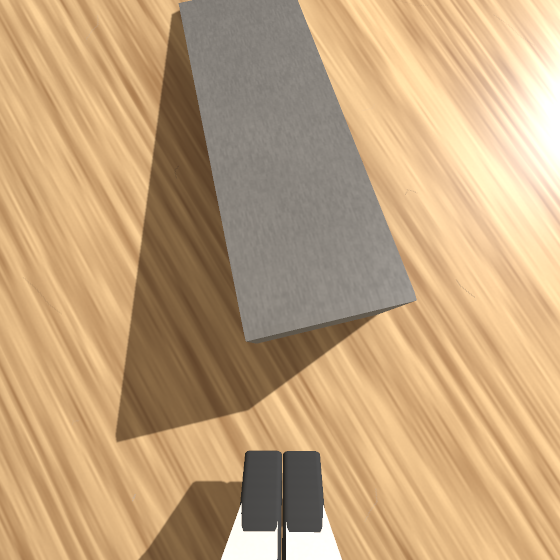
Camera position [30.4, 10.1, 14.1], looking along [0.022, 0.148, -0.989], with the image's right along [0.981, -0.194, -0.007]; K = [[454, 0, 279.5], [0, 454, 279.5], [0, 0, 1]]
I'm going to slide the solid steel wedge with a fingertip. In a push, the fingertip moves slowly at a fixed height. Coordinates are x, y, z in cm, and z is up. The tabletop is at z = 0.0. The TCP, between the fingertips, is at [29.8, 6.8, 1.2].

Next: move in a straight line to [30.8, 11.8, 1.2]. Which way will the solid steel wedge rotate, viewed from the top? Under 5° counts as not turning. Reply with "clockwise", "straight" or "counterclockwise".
straight

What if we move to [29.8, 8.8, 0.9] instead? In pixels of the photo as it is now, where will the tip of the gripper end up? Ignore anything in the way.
[268, 400]
